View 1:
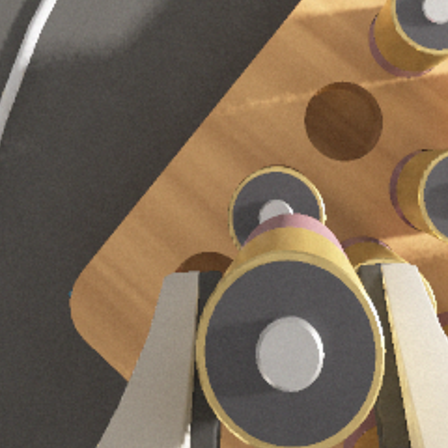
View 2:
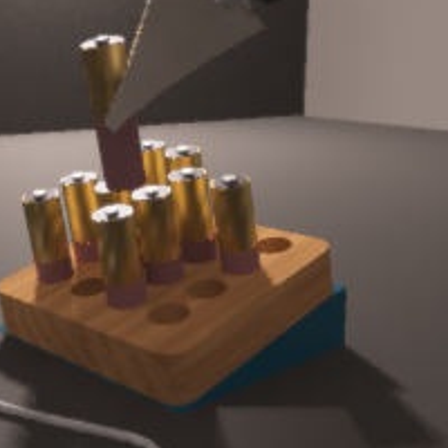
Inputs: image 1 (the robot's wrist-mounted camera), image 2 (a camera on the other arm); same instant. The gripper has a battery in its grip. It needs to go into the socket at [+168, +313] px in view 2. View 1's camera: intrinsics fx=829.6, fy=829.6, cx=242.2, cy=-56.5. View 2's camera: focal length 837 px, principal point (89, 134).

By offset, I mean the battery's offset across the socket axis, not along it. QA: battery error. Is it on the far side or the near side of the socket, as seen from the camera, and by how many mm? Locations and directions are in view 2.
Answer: Far side, 15.8 mm

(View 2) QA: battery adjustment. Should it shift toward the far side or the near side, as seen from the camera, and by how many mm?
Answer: Near side, 15.8 mm

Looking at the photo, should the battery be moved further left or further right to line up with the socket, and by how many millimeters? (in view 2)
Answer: Further right, 7.1 mm

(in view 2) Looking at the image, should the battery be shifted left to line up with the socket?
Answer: No

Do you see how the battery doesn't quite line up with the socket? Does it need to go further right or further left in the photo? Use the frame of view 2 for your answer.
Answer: It needs to go further right.
